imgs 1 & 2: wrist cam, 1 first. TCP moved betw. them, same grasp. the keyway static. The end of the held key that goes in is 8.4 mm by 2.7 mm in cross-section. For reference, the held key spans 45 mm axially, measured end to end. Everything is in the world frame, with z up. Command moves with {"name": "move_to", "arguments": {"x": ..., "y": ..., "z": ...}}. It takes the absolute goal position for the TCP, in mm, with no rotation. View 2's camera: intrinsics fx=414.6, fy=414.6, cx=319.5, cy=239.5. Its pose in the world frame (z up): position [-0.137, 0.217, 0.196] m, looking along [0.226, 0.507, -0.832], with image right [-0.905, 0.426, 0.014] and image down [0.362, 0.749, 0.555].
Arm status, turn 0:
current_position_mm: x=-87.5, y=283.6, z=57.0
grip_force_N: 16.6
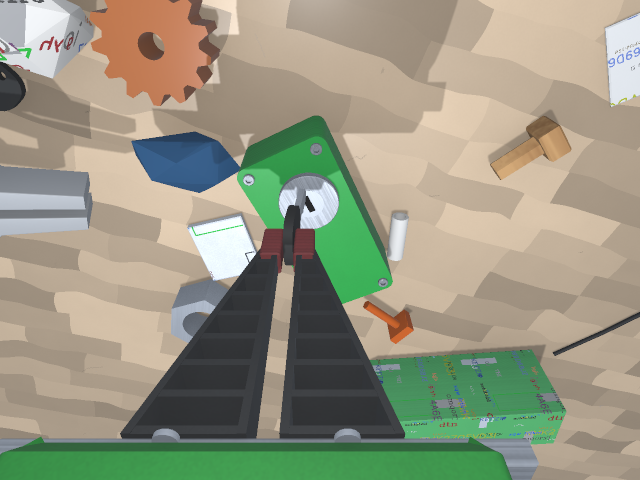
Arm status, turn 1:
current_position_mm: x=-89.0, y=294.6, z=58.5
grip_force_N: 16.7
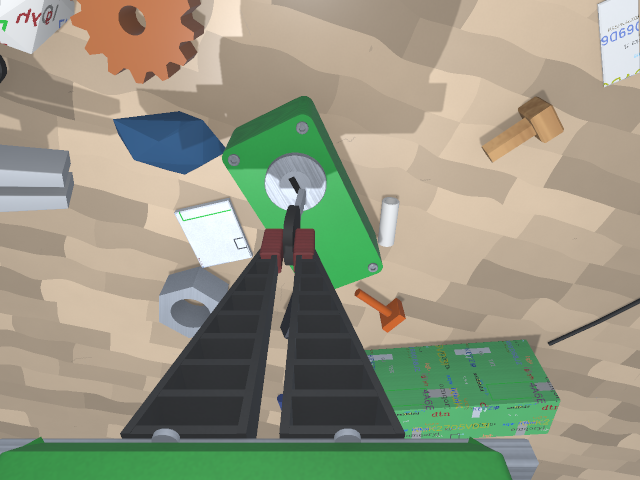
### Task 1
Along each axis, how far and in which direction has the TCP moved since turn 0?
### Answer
x=-1.5, y=11.0, z=1.5
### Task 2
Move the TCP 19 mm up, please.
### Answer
{"name": "move_to", "arguments": {"x": -89.0, "y": 294.6, "z": 77.5}}
